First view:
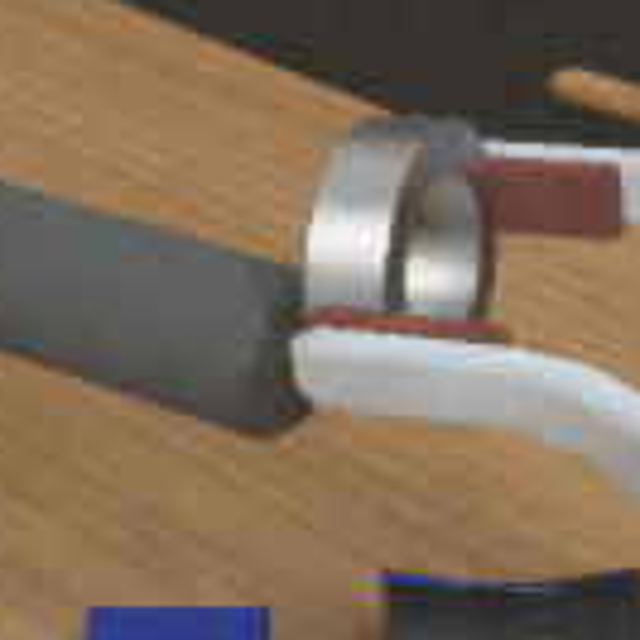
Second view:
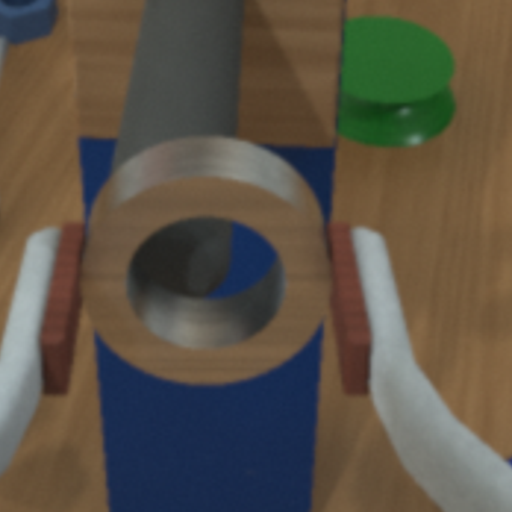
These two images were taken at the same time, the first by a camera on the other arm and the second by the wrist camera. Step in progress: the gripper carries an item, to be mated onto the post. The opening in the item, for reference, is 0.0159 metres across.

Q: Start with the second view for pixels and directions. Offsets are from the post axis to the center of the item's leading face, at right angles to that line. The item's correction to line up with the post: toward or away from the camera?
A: Away
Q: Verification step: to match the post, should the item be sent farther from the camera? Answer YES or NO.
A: YES
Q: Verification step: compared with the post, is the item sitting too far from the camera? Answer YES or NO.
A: NO
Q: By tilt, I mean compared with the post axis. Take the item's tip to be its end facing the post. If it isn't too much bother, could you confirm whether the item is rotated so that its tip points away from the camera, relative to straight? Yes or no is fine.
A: Yes
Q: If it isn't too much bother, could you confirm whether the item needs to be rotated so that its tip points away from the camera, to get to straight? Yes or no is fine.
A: No
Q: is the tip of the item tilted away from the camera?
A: yes
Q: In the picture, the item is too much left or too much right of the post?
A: Too much right
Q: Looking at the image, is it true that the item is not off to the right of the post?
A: No
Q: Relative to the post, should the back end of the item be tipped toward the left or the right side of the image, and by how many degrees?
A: Toward the left side, 3 degrees
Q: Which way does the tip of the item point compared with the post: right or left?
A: Left
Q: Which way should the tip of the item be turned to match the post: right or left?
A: Right
